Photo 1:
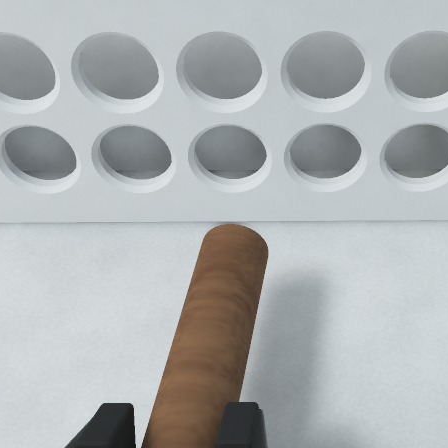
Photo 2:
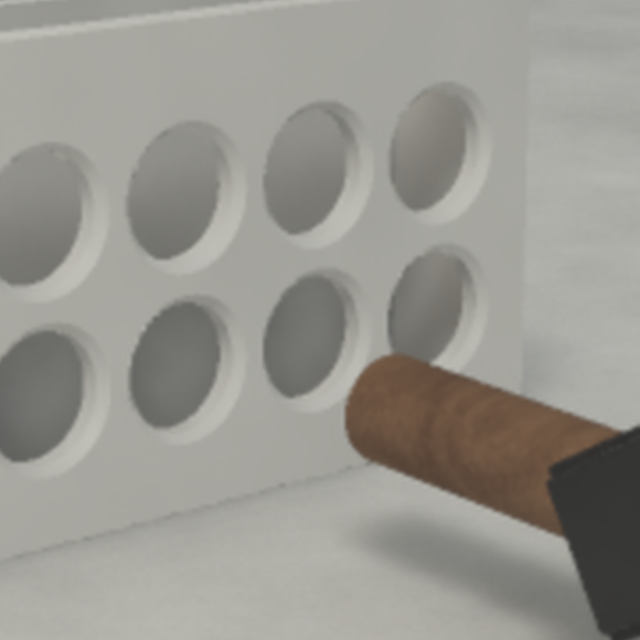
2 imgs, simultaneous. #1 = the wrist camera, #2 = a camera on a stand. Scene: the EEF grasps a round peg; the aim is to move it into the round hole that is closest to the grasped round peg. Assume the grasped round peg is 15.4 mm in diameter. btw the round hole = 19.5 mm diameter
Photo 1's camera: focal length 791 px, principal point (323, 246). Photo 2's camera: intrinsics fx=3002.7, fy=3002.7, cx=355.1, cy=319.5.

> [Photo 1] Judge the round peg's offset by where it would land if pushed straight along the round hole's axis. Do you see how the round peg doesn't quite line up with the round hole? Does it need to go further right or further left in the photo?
It needs to go further left.
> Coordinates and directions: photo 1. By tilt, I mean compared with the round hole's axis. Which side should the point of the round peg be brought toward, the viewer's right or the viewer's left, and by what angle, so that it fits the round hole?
The viewer's left, 5°
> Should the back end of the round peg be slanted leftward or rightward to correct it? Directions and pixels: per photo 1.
It should be slanted rightward.
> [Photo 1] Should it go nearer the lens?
No
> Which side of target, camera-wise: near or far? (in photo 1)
Near.
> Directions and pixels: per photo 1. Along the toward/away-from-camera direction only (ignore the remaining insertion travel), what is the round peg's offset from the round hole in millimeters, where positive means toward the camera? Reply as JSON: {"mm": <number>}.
{"mm": 2}
